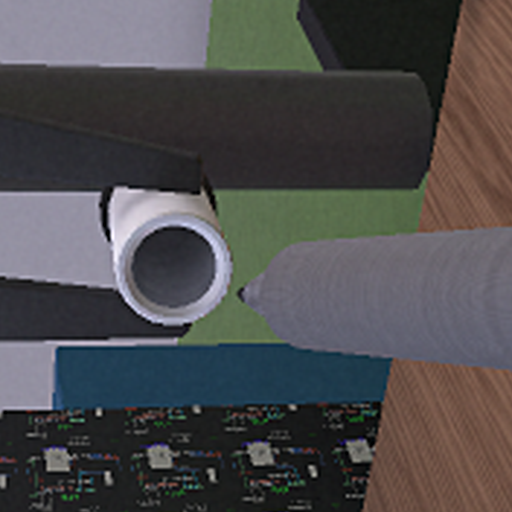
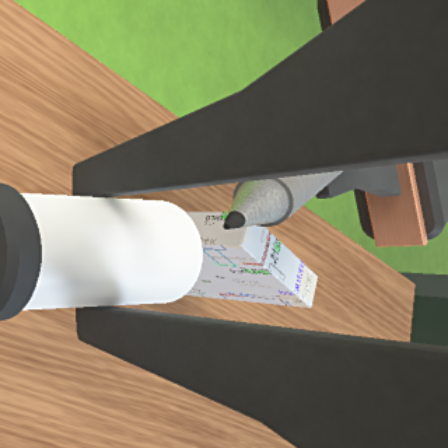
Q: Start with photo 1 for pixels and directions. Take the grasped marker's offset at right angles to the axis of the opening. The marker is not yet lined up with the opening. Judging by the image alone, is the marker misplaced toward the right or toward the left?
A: Toward the right

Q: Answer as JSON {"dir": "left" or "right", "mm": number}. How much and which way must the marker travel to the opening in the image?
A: {"dir": "left", "mm": 8.2}

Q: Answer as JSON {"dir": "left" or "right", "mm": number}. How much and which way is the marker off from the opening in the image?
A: {"dir": "right", "mm": 8.2}

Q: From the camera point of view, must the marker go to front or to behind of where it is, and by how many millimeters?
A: To behind, 2.4 mm

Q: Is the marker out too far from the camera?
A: No

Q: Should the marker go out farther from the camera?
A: Yes

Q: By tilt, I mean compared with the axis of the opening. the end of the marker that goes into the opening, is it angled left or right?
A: left

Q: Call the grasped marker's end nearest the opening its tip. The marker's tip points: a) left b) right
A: a

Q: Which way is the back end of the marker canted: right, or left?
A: It's canted right.

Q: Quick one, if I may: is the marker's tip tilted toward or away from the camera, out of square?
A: Away
